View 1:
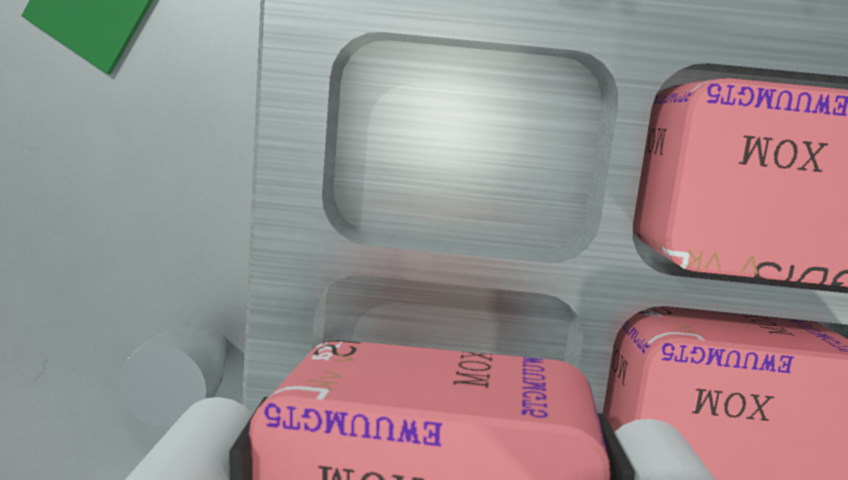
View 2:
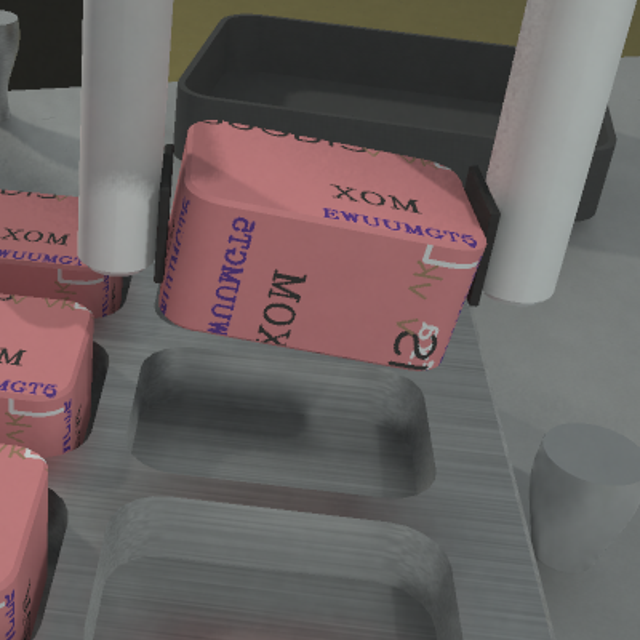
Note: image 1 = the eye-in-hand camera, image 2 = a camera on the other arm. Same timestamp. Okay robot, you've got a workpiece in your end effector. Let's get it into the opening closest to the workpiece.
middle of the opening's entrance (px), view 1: (442, 379)
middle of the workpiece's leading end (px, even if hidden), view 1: (441, 443)
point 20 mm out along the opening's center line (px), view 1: (441, 425)
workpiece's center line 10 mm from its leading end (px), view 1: (432, 475)
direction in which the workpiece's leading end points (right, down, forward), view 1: [0.16, -0.19, 0.97]
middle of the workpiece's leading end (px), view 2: (296, 301)
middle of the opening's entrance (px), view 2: (280, 416)
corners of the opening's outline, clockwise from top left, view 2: (146, 342), (420, 371), (441, 504), (119, 467)
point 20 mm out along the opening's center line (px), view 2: (293, 324)
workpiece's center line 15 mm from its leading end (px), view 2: (318, 225)
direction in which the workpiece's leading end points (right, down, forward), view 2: [-0.17, 0.83, 0.53]
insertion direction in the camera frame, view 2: [-0.05, 0.84, 0.54]
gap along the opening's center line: 24 mm
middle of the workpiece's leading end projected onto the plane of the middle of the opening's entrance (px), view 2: (280, 411)
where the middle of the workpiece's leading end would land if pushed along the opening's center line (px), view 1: (441, 385)

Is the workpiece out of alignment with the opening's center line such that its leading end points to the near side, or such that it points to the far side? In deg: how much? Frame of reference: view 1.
0°

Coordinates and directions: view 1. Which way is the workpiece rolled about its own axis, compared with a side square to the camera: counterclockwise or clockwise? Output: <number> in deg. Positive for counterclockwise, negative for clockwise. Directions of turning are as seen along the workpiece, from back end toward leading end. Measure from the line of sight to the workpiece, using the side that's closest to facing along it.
11

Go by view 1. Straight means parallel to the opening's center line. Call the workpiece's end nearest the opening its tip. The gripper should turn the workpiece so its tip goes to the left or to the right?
So the tip goes to the left.

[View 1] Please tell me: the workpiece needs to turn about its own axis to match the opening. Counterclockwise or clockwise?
clockwise

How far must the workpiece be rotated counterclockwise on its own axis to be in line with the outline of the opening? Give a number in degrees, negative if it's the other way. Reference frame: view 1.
-3

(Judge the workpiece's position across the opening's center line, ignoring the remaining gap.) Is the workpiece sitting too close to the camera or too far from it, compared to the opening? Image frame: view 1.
Too far

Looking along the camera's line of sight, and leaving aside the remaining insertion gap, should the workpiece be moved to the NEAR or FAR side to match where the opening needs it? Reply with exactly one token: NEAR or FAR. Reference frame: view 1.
NEAR
